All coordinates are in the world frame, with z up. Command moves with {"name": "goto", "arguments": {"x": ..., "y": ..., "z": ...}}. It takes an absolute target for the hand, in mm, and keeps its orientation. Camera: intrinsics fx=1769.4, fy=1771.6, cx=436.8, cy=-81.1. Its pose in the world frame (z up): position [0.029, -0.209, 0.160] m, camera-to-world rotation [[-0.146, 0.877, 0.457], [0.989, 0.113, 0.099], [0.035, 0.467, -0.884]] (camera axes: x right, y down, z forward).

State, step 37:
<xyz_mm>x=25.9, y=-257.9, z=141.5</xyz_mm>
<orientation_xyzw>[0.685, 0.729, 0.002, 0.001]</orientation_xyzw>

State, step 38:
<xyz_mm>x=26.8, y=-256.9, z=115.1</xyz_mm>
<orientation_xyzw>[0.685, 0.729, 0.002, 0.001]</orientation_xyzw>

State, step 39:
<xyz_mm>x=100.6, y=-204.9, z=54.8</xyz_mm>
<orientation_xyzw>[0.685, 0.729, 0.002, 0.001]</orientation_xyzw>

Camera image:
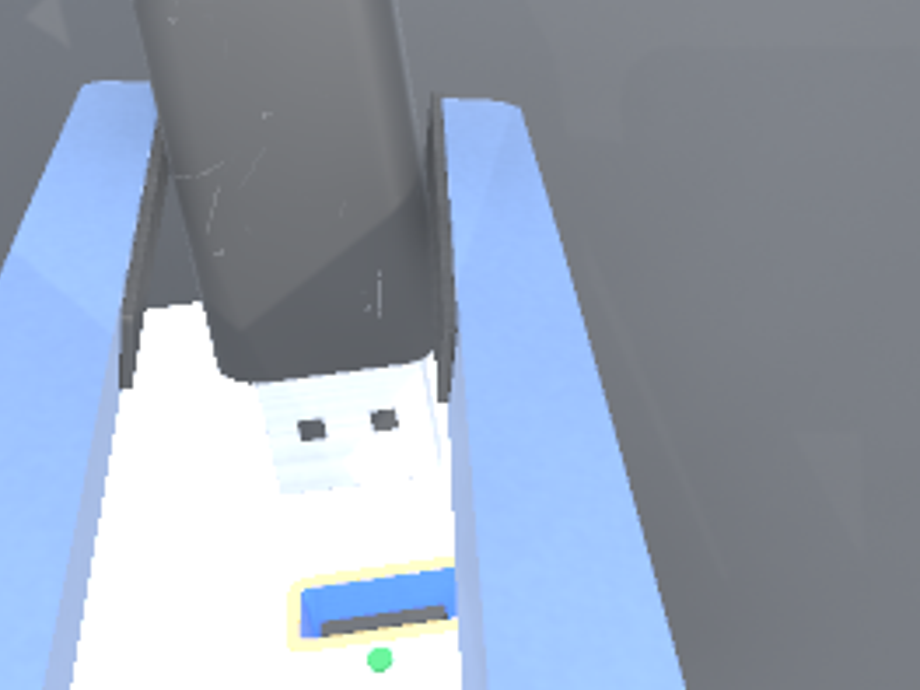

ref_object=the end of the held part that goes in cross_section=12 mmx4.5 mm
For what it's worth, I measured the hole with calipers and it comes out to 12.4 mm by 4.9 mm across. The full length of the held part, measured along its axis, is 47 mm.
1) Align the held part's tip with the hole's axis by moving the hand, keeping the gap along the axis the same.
{"name": "goto", "arguments": {"x": 100.8, "y": -205.5, "z": 57.7}}
